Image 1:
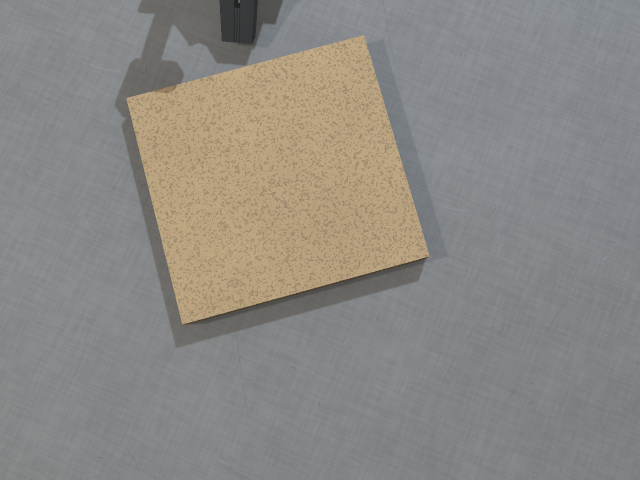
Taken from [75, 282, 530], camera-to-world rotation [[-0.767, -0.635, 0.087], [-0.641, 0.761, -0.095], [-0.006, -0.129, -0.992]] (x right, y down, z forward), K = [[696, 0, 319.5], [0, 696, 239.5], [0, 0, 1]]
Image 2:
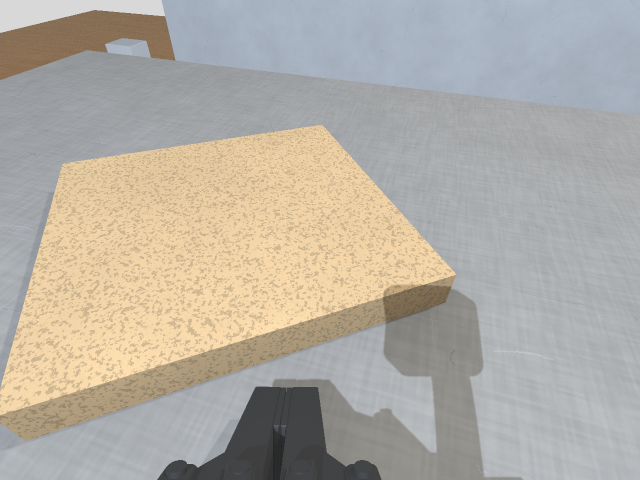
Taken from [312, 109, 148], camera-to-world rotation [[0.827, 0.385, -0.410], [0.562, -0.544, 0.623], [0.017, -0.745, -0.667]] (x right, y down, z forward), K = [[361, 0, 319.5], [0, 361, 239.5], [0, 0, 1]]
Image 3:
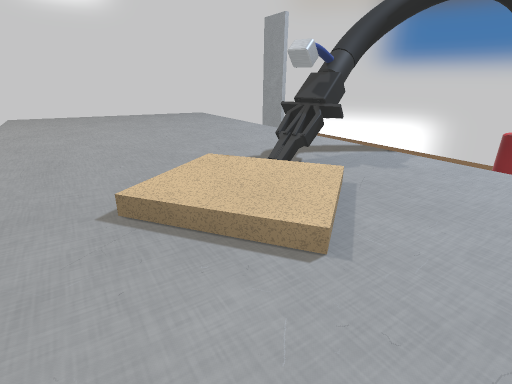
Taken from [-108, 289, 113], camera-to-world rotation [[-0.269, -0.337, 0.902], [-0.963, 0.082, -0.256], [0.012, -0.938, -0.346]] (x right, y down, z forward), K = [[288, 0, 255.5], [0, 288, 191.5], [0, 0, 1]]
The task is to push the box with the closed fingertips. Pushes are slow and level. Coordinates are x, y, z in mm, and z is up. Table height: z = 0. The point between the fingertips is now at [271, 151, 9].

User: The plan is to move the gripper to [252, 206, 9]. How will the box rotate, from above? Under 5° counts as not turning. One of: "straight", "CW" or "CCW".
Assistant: CCW
